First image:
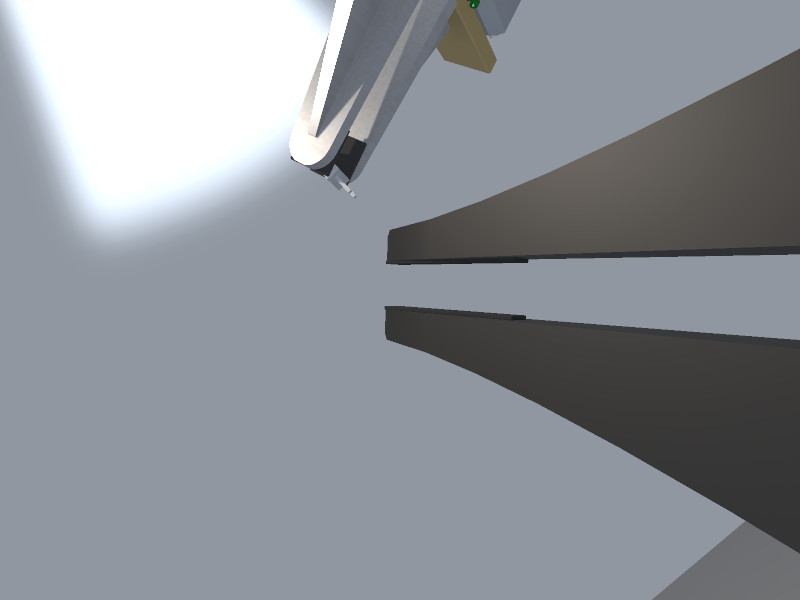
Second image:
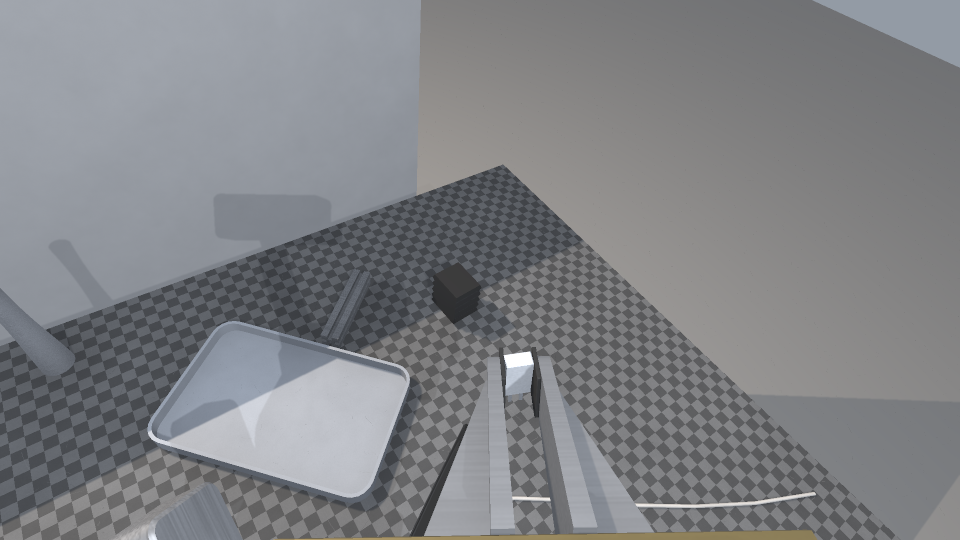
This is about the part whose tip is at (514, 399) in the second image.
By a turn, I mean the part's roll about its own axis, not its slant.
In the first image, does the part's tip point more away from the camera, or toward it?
toward
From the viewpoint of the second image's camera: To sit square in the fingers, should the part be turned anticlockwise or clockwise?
clockwise
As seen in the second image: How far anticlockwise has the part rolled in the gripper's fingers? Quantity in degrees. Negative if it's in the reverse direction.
9.0
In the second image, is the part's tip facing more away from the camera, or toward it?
away
